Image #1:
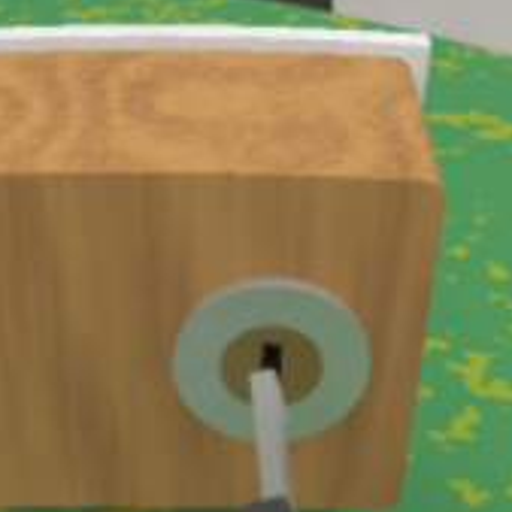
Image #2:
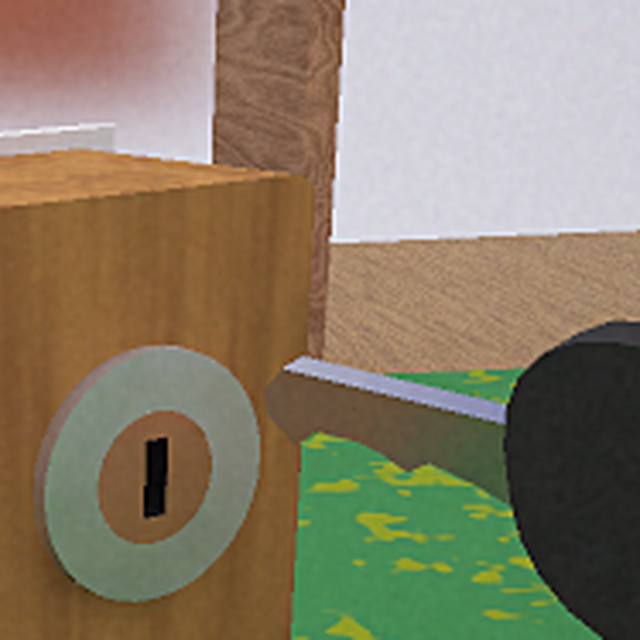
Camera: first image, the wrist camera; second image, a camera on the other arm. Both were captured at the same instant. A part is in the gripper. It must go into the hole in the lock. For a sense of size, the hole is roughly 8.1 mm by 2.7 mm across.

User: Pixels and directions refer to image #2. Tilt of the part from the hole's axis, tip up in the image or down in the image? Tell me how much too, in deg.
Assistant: Down, 1°
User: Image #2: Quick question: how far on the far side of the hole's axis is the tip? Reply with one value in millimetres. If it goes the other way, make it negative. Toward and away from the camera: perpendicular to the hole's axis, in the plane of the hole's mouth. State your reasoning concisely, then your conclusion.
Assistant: Image #2: tip at [275, 397], hole at [155, 478]
Image #1: tip at [267, 382], hole at [271, 367]
Let g be the gap along the axis, d the offset away from image #2's camera, and s the offset downward in image #2
s ≈ -10.7 mm
In image #2 it looks 6.7 mm out along the axis: 0.63 g + 0.78 d + 0.04 s = 6.7
In image #1 it looks -0.5 mm across the axis (right is positive): 0.88 d - 0.47 s = -0.5
Solving: g = 19.1 mm, d = -6.3 mm
=> -6.3
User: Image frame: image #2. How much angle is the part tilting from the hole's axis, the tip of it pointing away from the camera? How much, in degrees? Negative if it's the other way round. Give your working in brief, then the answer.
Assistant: If it were straight, the part would be seen about 42° from end-on
It's seen about 45° from end-on
Its tail end leans 45 - 42 = 3° away from the camera, so its tip points toward the camera
=> -3
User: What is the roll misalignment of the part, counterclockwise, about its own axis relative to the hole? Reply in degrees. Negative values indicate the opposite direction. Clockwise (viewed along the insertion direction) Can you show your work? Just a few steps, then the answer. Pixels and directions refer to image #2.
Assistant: Across its tip, its midline runs from [273, 385] to [278, 409]
Matched to the hole, that would run from [276, 383] to [275, 410]
So it's rolled about 17° counterclockwise
=> 17
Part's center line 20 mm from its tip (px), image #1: [281, 501]
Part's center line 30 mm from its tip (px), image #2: [569, 477]
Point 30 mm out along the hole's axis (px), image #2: [364, 564]
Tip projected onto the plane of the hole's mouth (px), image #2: [147, 357]
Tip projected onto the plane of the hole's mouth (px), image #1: [265, 289]
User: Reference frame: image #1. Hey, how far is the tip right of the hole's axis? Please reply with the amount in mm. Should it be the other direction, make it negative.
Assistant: -0.5
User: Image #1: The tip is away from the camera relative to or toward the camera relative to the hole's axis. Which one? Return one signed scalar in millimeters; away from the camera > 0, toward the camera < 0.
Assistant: -12.4
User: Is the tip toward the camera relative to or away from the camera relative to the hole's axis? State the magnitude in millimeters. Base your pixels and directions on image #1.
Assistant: Toward, 12.4 mm
